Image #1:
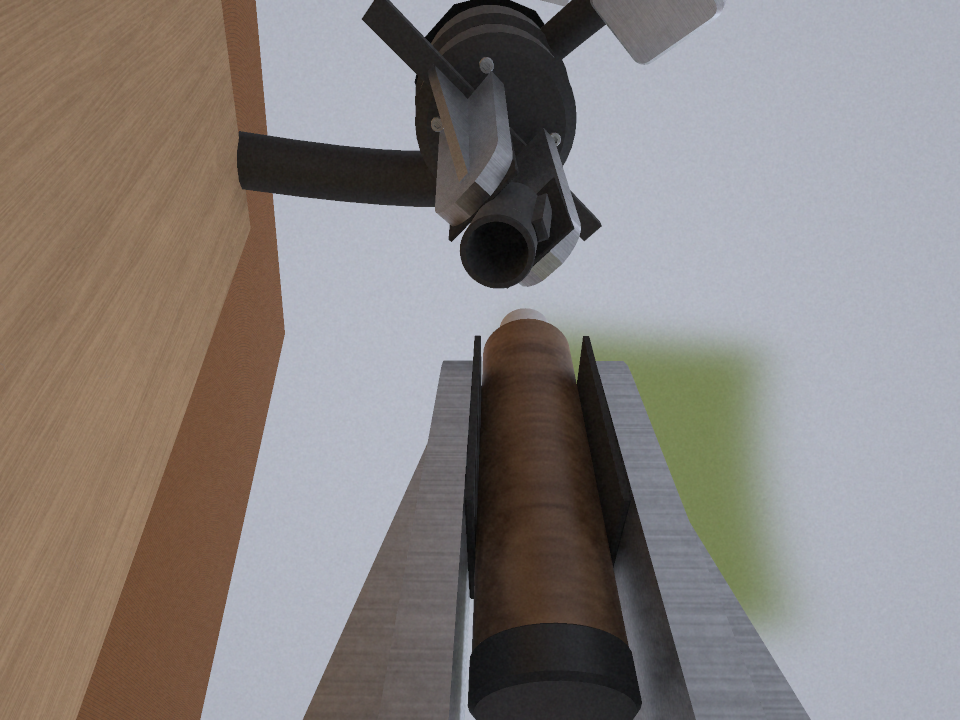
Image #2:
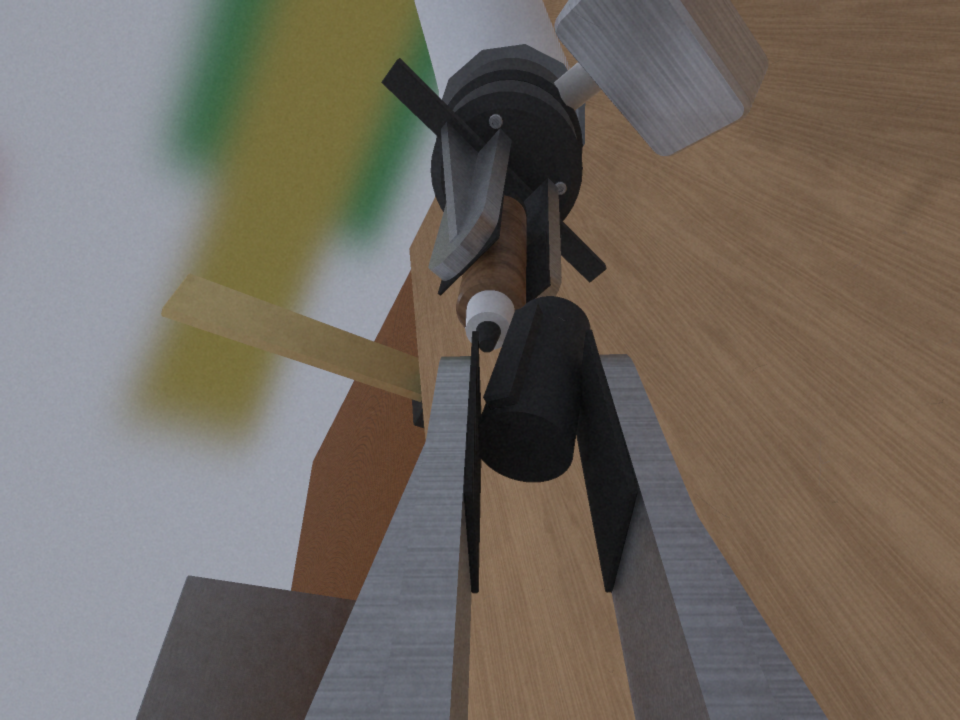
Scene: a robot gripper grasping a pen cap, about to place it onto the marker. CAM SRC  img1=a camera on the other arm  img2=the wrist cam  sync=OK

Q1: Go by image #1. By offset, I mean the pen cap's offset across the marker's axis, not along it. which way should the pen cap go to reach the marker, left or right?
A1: right
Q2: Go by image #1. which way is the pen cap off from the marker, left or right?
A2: left
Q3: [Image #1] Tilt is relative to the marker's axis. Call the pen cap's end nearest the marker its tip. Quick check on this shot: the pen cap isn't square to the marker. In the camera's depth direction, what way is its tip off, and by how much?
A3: Toward the camera, 7°
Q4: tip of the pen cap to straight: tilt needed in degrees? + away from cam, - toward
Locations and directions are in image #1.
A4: +7°
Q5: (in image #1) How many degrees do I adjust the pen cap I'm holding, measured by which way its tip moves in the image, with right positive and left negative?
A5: 7°
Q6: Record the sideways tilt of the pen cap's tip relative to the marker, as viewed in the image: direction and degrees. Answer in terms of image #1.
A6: Left, 7°
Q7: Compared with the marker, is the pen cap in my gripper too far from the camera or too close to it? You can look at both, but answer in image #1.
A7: It's too close to the camera.
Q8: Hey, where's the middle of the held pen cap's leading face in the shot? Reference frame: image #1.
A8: (496,253)
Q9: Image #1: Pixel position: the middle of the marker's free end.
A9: (523,315)
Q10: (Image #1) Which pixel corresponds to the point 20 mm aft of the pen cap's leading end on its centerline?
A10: (507,226)
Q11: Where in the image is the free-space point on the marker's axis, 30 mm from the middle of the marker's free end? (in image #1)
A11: (518,254)
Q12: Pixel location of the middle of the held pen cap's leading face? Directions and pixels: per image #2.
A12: (552,328)
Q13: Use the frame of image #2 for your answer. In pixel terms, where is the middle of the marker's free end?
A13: (486,346)
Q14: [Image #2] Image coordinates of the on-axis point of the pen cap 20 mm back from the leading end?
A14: (536,392)
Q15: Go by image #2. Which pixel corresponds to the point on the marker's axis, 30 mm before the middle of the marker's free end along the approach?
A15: (474,451)
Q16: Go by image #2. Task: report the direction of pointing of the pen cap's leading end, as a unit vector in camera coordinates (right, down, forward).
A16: [0.23, -0.60, 0.76]
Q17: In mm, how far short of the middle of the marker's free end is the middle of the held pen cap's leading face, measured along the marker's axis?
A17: 1.4 mm
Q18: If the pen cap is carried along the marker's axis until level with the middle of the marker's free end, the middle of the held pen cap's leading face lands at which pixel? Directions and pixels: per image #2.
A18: (552,324)
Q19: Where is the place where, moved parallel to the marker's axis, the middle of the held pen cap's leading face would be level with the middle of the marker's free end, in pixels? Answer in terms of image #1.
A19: (496,256)
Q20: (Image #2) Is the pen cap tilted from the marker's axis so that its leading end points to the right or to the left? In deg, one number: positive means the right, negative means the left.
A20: 10
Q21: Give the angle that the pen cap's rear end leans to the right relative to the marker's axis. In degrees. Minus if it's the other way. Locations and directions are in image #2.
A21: -10
